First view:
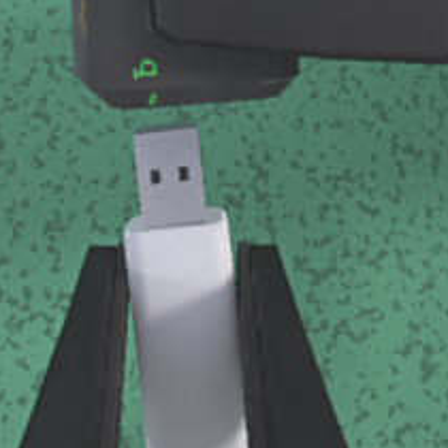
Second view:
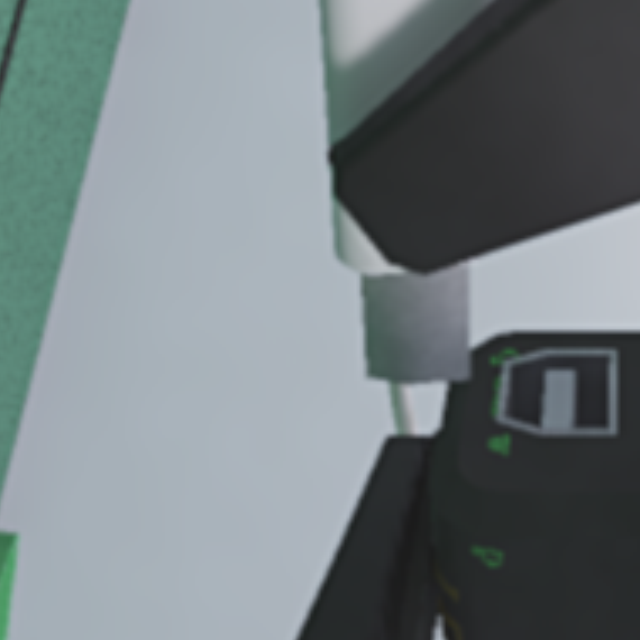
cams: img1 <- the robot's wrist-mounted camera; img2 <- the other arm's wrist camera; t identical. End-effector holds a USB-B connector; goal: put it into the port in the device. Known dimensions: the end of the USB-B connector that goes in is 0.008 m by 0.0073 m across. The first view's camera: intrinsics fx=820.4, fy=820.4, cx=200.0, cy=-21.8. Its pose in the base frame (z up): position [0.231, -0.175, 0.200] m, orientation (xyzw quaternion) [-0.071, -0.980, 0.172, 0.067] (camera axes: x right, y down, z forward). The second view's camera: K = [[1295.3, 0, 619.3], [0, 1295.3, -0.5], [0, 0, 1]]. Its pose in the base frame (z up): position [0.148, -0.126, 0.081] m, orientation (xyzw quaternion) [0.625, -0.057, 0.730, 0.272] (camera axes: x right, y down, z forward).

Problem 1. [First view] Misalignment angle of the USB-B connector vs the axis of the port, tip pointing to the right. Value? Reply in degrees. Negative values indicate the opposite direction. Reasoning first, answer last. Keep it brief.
Tip at (165, 125)
30 mm back along its center line: (191, 362)
If it were straight, that would be at (177, 359)
The difference has a component of 13.7 px to the right
At about 7.83 px/mm, that's 13.7 / 7.83 = 1.7 mm
Its back end leans asin(1.7 / 30) = 3° that way, so its tip points to the left
Answer: -3

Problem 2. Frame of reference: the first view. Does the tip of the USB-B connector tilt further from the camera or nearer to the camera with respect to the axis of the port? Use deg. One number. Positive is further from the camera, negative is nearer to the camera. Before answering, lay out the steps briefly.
Tip at (165, 125)
30 mm back along its center line: (191, 362)
If it were straight, that would be at (177, 359)
The difference has a component of 4.2 px nearer to the camera
At about 3.46 px/mm, that's 4.2 / 3.46 = 1.2 mm
Its back end leans asin(1.2 / 30) = 2° that way, so its tip points further from the camera
Answer: 2

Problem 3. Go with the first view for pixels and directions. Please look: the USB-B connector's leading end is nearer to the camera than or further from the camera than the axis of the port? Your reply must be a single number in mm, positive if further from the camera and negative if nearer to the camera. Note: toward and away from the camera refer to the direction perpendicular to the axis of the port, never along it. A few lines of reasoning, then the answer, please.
The first view: tip at (165, 125), port at (158, 88)
The second view: tip at (415, 348), port at (558, 390)
Let g be the gap along the axis, d the offset away from the first view's camera, and s the offset to the right in the first view
s ≈ 0.6 mm
In the first view it looks 4.8 mm out along the axis: 0.99 g - 0.11 d = 4.8
In the second view it looks -10.4 mm across the axis (right is positive): -0.99 d + 0.11 s = -10.4
Solving: g = 6.0 mm, d = 10.6 mm
Answer: 10.6

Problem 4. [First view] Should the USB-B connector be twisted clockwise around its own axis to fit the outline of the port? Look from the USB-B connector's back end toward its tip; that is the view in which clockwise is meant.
Yes

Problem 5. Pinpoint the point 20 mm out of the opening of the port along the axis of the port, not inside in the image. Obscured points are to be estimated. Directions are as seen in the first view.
(167, 261)

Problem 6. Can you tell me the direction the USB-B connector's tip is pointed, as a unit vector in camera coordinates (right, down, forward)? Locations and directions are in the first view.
[-0.11, -0.99, 0.06]

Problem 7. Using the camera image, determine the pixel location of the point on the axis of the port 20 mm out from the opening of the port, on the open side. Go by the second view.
(553, 167)

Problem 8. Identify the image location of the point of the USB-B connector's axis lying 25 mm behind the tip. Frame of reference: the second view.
(406, 51)

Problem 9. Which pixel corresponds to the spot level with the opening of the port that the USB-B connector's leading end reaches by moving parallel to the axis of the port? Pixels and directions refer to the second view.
(420, 412)

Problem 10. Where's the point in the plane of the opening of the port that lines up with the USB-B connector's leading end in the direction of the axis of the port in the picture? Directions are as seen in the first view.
(163, 79)
